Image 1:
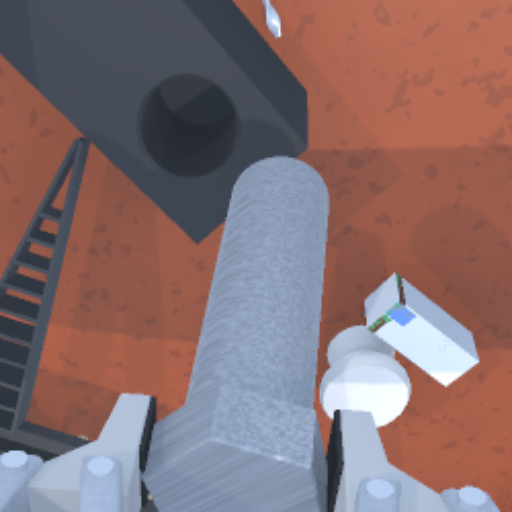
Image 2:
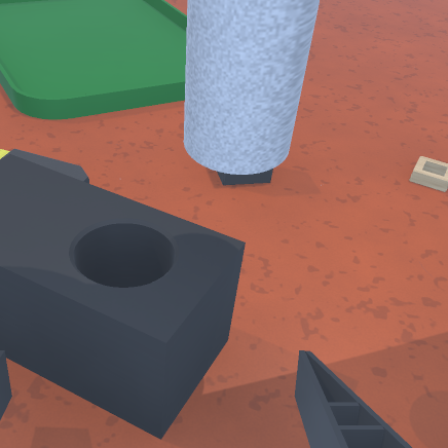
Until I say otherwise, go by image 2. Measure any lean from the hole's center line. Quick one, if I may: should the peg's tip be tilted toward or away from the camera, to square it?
Toward
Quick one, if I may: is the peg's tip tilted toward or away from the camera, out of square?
Away
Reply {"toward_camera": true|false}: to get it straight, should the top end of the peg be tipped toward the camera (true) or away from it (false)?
{"toward_camera": false}
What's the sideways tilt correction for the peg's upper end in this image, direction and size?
Right, 2°
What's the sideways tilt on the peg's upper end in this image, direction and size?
Left, 2°
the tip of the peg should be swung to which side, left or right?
left
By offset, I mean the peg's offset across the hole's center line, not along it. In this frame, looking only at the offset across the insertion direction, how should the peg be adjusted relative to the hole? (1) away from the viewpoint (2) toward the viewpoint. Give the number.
2
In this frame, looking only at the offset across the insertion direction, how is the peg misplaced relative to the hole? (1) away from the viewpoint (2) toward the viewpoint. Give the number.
1
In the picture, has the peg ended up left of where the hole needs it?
No
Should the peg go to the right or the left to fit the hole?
It should go to the left.
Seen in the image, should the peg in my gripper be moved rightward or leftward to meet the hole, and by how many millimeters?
Leftward, 28 mm
